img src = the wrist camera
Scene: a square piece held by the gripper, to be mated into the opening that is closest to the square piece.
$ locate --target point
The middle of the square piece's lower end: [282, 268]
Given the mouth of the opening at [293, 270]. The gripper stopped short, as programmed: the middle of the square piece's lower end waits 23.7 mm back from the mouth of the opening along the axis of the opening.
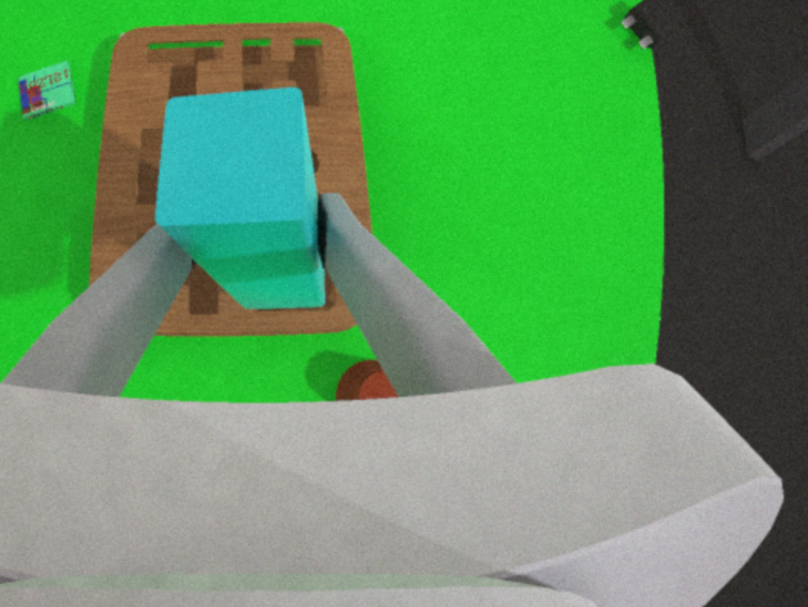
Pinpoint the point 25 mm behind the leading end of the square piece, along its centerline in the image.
[275, 252]
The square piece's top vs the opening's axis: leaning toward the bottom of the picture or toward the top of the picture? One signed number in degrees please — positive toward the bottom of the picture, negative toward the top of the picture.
-3
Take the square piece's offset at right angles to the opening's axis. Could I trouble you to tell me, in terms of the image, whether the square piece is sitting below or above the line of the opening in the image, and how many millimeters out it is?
Below, 3 mm
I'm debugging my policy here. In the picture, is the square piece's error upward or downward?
Downward
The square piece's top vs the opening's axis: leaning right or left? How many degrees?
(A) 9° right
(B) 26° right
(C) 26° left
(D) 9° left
D
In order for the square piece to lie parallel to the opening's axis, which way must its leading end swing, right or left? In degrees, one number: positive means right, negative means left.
-9
